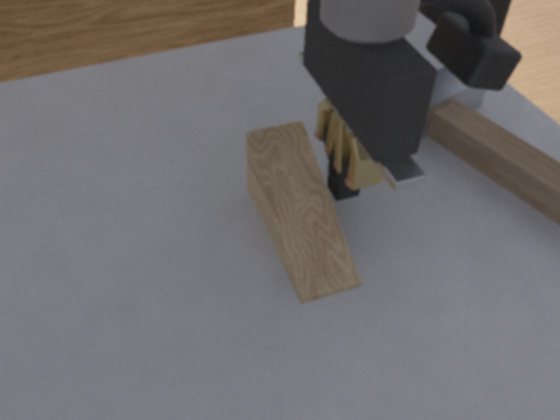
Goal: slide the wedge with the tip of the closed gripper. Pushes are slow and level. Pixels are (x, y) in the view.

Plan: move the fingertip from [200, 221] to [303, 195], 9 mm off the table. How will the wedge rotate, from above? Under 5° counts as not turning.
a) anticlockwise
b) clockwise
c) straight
b
